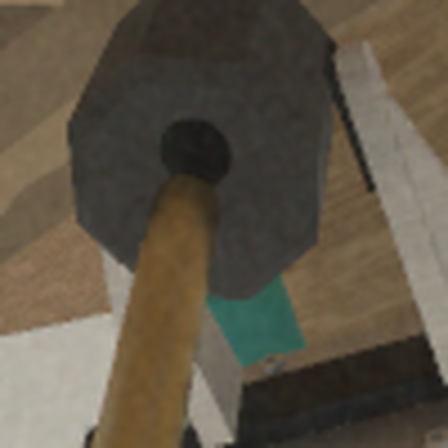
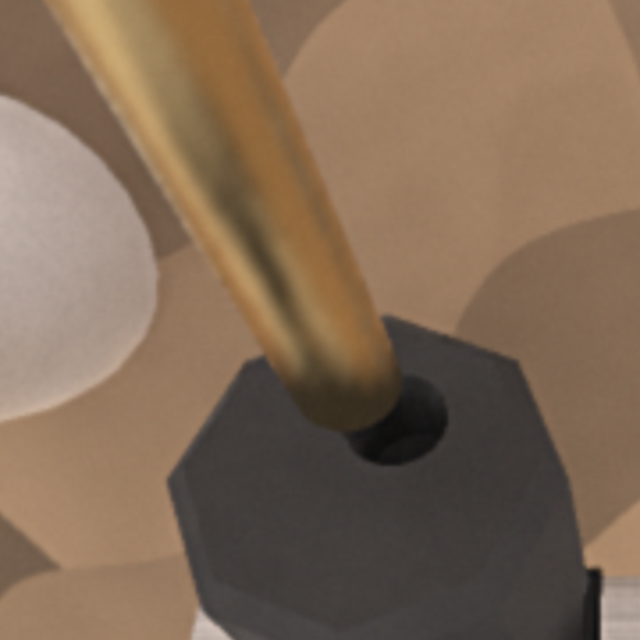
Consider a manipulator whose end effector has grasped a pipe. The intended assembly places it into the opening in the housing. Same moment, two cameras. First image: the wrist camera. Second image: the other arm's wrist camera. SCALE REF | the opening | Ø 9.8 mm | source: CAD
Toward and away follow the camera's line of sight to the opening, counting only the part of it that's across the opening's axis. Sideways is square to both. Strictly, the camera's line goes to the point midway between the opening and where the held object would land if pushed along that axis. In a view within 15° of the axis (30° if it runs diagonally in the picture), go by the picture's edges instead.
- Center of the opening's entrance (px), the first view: [195, 154]
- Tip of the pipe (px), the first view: [187, 207]
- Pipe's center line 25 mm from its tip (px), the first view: [166, 308]
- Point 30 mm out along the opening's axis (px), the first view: [162, 257]
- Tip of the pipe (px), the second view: [347, 383]
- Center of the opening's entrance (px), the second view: [394, 419]
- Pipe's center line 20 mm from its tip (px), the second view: [259, 211]
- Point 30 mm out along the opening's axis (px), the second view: [278, 162]
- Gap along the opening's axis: 9.7 mm
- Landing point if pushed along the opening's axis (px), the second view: [379, 446]
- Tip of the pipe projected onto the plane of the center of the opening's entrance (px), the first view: [196, 176]

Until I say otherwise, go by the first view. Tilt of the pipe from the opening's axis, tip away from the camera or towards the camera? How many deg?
1 degree towards

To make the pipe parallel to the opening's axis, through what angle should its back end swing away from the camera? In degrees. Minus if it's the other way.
-1

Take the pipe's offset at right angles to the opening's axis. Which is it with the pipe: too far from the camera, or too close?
Too far from the camera, 2.9 mm.

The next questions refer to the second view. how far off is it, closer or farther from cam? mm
closer, 2.0 mm

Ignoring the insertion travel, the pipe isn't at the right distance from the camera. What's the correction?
Move it farther from the camera.
